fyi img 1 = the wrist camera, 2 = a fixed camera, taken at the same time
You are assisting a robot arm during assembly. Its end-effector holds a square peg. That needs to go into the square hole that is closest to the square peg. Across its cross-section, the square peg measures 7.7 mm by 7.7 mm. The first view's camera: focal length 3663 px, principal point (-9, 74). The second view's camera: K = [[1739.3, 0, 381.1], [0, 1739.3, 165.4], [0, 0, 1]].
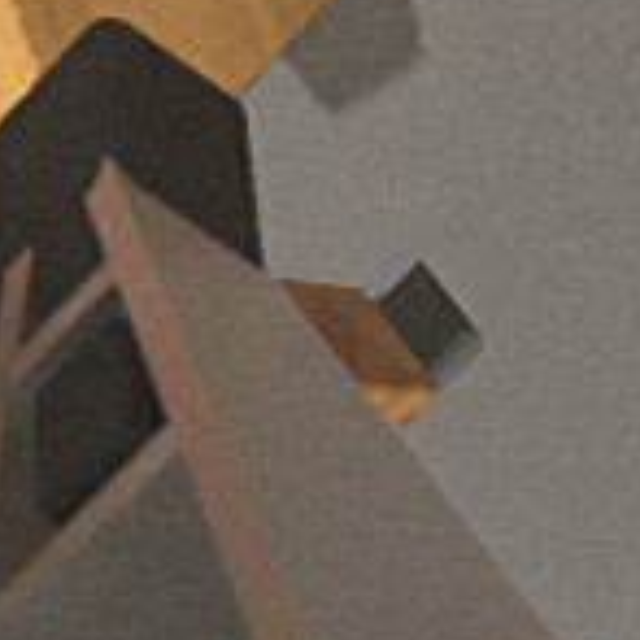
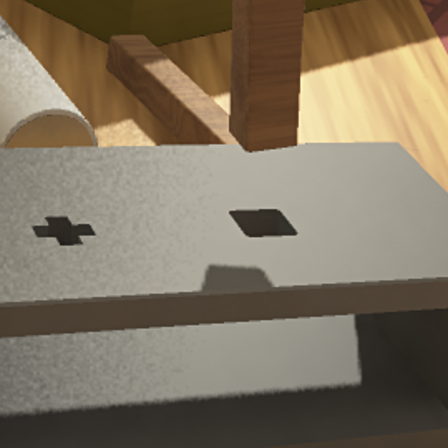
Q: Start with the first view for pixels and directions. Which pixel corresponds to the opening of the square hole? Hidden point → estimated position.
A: (400, 336)
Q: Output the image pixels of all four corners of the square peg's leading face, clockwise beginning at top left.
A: (256, 372), (355, 281), (441, 389), (339, 480)
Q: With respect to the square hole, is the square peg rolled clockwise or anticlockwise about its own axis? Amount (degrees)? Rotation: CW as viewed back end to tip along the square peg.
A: Clockwise, 0.5°
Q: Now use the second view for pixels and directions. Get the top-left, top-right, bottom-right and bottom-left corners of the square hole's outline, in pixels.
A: (227, 210), (278, 208), (299, 235), (246, 237)
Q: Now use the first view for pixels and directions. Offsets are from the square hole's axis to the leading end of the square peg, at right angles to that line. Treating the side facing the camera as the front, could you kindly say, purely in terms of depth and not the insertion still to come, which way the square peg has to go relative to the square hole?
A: Toward the back
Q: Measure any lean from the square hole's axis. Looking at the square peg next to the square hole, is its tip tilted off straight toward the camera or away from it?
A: Its tip is tilted off away from the camera.
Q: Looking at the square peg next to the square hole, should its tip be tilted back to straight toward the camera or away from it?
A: Its tip should be tilted back toward the camera.
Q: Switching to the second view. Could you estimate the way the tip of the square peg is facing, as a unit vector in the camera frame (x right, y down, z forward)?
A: [-0.07, 0.89, 0.45]
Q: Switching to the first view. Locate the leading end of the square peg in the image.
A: (347, 380)
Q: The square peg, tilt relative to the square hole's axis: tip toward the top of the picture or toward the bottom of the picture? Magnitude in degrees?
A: Down, 3.8°
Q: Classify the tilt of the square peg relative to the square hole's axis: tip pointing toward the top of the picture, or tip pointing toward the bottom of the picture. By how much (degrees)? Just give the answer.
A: Down, 3.8°
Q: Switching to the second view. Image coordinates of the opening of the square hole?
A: (263, 222)
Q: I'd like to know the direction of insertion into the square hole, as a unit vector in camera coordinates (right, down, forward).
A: [-0.18, 0.90, 0.41]
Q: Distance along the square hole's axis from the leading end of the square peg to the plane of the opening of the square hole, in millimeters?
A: 12 mm
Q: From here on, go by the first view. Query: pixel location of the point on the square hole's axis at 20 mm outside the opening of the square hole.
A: (230, 352)
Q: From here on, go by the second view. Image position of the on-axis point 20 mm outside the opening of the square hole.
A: (286, 93)
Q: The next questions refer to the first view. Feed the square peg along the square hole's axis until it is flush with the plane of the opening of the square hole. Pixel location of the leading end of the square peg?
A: (443, 370)
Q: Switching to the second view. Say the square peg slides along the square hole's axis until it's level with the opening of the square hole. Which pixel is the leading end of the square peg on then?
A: (249, 212)
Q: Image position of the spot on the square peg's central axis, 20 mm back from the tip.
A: (268, 3)
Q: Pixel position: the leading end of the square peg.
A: (263, 137)
